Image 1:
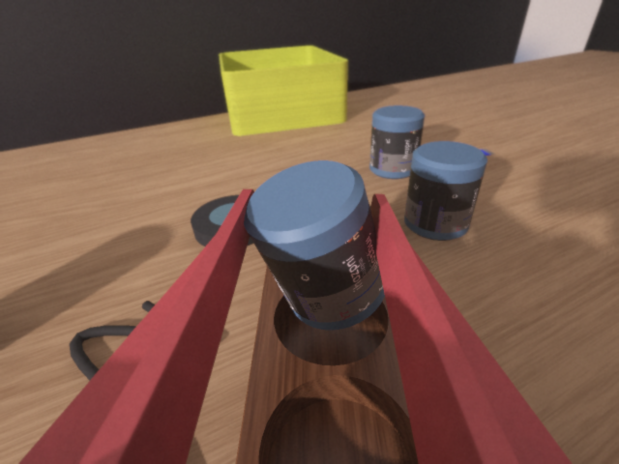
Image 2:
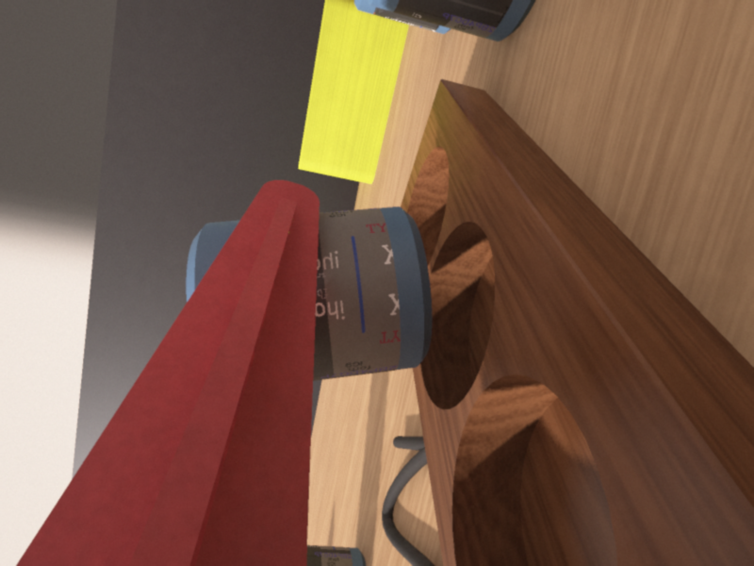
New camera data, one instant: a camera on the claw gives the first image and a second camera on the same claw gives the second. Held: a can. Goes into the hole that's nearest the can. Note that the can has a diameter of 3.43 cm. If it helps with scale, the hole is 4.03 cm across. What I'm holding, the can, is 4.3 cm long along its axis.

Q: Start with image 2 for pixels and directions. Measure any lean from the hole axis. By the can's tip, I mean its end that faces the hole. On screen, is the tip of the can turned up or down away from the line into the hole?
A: up
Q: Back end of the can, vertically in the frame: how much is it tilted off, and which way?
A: 15°, down
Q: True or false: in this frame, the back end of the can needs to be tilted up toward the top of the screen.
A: True
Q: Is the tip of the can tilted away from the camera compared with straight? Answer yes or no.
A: no
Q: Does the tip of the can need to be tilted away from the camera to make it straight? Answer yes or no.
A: yes
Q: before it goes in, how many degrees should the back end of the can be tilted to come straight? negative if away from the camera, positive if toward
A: +4°
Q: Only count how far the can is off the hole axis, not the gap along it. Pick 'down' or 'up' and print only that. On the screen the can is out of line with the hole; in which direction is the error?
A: up
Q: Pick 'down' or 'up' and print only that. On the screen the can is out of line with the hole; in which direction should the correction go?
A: down
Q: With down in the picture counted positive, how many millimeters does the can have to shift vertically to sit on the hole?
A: 5 mm
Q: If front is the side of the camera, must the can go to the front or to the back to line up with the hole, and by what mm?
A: To the front, 1 mm.
